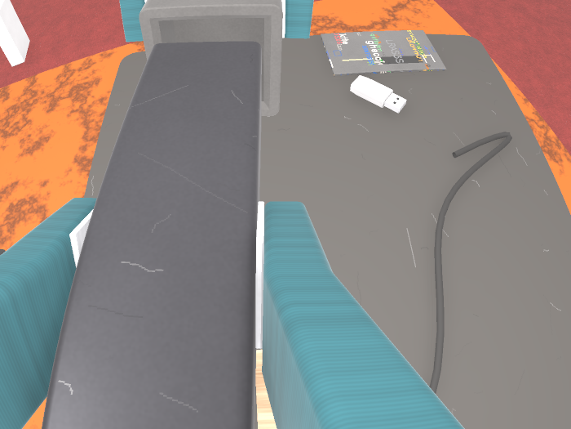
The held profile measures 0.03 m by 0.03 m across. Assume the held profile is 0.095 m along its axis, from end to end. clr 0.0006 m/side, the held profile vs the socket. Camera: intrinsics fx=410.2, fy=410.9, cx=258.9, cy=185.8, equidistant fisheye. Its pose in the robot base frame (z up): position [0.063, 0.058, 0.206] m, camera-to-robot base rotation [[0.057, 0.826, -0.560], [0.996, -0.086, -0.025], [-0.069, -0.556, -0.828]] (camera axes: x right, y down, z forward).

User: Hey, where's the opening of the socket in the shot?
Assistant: [213, 66]

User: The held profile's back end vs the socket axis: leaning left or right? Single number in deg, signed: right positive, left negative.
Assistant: 0

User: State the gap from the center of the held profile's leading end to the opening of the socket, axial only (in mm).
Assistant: 11 mm

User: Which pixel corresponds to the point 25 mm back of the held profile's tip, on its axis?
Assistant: [198, 147]

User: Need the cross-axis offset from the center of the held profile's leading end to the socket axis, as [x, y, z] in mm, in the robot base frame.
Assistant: [0.0, 0.0, -0.2]

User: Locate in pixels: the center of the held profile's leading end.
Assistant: [209, 86]

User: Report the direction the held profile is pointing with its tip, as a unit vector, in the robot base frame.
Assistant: [-0.99, 0.07, -0.10]

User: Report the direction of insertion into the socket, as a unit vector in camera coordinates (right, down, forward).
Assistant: [0.01, -0.77, 0.64]

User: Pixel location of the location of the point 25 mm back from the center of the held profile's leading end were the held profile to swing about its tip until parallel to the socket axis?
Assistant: [199, 147]

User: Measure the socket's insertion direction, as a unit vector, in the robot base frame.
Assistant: [-0.99, 0.06, -0.10]

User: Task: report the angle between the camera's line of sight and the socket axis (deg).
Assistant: 34°

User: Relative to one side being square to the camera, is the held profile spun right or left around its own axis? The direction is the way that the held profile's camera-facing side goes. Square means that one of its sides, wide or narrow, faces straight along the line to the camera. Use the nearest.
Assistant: Left

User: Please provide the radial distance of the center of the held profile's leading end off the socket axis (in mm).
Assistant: 0 mm
